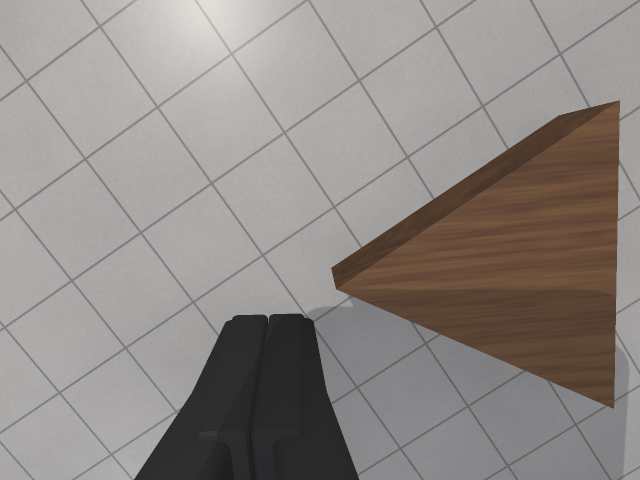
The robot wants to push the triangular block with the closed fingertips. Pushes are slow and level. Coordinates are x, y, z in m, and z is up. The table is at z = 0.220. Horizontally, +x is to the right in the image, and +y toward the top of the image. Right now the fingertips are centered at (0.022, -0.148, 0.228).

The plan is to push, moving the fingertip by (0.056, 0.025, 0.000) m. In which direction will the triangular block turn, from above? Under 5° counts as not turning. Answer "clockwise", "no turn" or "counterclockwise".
clockwise

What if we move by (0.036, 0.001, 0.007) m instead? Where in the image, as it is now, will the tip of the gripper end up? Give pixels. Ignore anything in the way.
(432, 366)

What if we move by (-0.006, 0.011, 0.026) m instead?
(217, 359)

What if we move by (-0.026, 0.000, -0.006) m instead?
(165, 346)
